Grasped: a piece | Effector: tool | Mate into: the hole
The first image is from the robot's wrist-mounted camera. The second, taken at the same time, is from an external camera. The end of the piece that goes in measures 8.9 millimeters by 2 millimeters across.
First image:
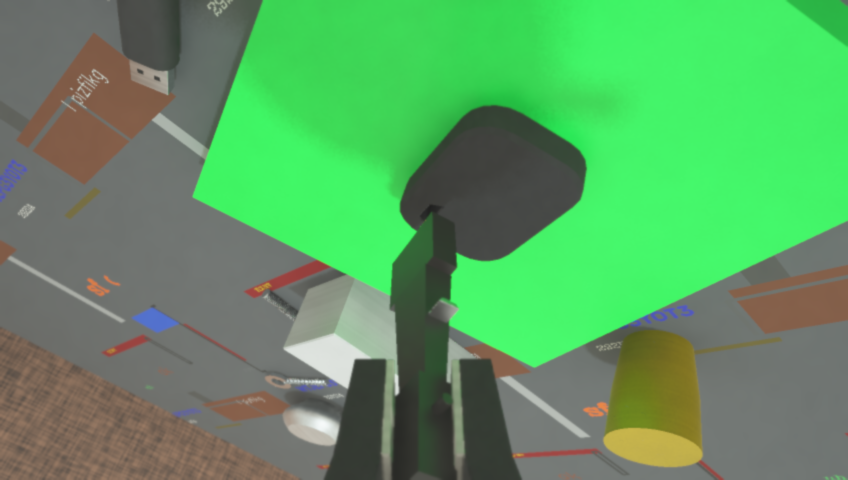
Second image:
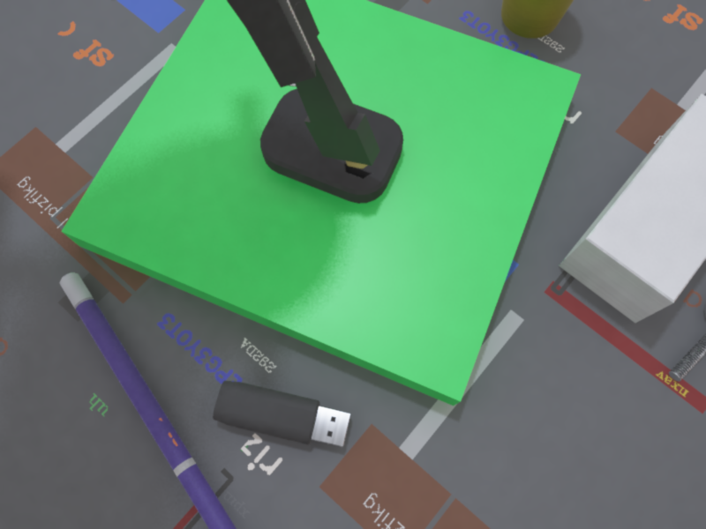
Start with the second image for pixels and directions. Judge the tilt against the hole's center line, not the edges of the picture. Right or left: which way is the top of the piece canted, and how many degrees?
Left, 17.7 degrees
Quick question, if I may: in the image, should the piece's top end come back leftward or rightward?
It should come back 17.7° rightward.
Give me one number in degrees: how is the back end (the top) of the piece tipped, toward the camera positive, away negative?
-13.1°
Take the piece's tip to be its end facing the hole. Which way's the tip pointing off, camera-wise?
Toward the camera.
